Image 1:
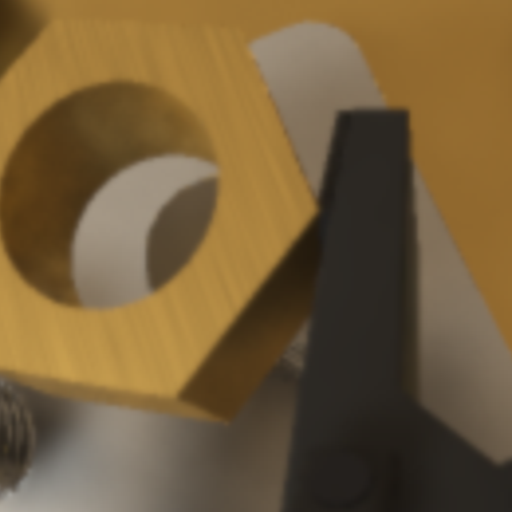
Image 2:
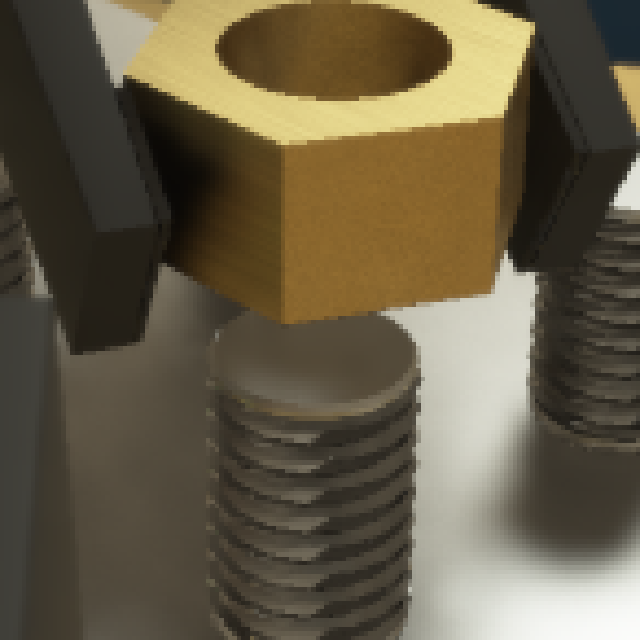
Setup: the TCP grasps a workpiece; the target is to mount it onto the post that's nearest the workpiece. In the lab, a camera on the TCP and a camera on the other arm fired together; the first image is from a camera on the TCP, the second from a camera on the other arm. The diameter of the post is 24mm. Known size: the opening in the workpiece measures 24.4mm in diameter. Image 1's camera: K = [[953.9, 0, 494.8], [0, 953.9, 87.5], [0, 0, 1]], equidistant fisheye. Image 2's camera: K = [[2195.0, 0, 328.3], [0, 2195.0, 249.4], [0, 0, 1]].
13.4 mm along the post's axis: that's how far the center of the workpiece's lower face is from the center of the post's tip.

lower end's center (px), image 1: [164, 250]
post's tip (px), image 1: [222, 252]
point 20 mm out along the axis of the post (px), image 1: [176, 202]
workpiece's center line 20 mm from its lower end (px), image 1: [104, 192]
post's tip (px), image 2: [314, 349]
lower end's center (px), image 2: [331, 221]
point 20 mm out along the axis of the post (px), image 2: [317, 187]
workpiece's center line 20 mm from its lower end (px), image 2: [334, 51]
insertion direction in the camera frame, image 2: [-0.02, 0.87, 0.50]
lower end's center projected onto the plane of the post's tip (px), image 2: [328, 327]
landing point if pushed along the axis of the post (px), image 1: [196, 279]

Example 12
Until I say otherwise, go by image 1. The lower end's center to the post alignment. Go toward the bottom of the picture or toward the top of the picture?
up

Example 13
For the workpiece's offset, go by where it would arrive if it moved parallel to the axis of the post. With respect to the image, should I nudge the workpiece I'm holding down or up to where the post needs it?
up
